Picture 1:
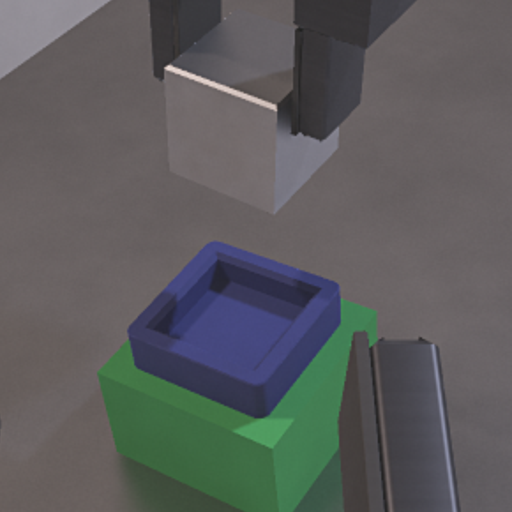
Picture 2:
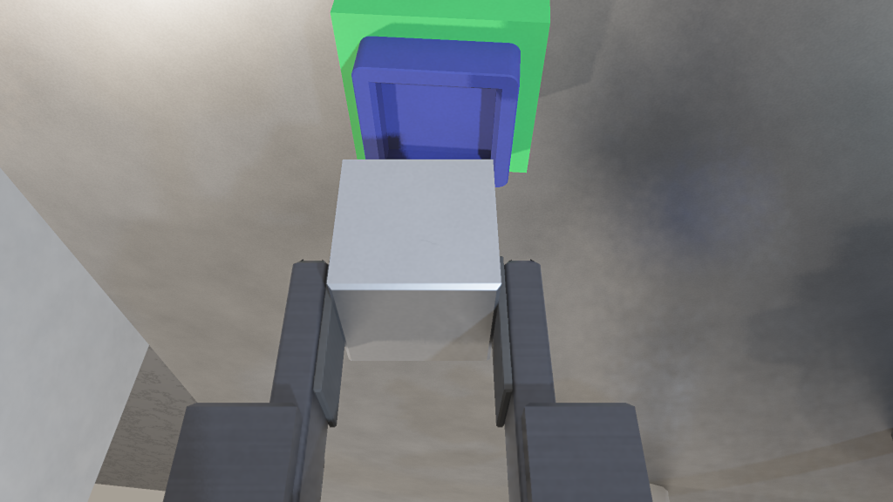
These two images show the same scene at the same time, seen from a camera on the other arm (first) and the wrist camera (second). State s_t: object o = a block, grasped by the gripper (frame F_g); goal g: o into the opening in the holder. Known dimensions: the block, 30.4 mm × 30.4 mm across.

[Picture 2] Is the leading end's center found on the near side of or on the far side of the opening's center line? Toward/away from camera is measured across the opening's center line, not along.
near side
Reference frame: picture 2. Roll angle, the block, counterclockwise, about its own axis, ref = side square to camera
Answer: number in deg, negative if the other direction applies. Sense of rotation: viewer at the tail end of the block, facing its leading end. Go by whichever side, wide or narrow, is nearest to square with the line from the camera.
2.6
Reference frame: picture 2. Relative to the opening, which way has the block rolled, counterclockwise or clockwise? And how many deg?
clockwise, 0.6°
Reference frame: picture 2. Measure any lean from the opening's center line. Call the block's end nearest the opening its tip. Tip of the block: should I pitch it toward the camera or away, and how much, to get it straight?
Toward, 1.8°
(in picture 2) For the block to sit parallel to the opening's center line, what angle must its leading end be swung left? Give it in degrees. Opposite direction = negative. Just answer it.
-5.1
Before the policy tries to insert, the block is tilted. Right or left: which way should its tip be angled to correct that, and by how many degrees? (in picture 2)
Right, 5.1 degrees
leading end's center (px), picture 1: (254, 162)
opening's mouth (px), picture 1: (233, 307)
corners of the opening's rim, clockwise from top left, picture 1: (217, 255), (315, 290), (252, 365), (151, 325)
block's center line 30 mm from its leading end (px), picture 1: (255, 59)
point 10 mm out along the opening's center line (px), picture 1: (230, 279)
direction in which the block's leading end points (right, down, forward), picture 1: [0.02, 0.69, 0.73]
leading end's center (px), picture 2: (420, 204)
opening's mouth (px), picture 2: (436, 134)
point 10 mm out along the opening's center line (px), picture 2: (432, 160)
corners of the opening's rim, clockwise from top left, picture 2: (374, 86), (496, 92), (489, 175), (385, 168)
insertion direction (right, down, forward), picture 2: [0.09, -0.83, 0.55]
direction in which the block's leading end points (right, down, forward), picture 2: [0.00, -0.82, 0.57]
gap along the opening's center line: 37.4 mm
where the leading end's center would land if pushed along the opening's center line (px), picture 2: (436, 91)
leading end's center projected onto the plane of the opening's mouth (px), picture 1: (265, 273)
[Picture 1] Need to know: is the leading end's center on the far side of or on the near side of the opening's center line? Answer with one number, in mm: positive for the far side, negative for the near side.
12.1
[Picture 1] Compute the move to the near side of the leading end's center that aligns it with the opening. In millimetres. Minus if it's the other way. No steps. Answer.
12.1
